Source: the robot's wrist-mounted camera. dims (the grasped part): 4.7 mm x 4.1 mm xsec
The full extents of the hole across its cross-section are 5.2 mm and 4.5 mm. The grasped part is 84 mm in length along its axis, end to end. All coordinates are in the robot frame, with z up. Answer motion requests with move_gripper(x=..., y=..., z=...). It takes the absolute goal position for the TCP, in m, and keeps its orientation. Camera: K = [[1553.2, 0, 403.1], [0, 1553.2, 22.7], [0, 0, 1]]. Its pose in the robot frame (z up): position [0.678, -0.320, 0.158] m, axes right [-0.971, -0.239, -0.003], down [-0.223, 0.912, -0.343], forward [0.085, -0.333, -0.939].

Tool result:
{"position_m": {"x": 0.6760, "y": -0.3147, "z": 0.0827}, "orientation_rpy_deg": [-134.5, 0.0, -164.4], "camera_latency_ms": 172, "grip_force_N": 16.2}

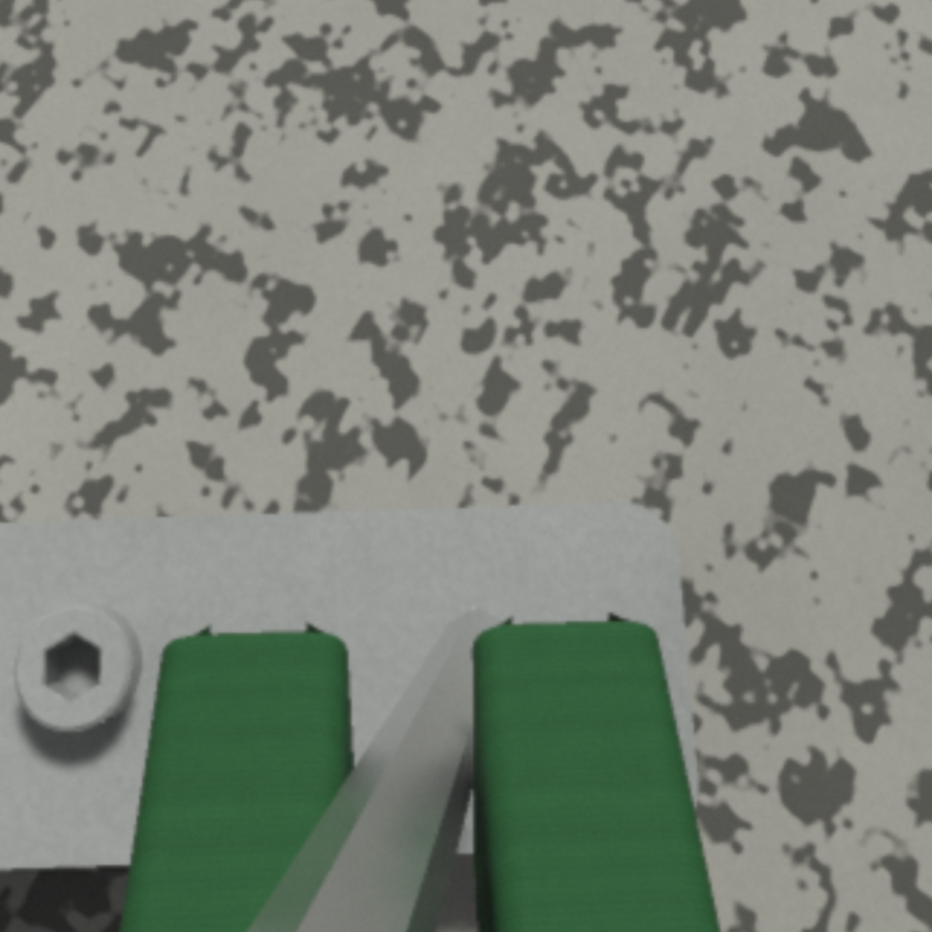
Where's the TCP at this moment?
{"x": 0.6760, "y": -0.3147, "z": 0.0827}
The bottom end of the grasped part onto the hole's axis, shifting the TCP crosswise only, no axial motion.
move_gripper(x=0.7071, y=-0.3044, z=0.0827)
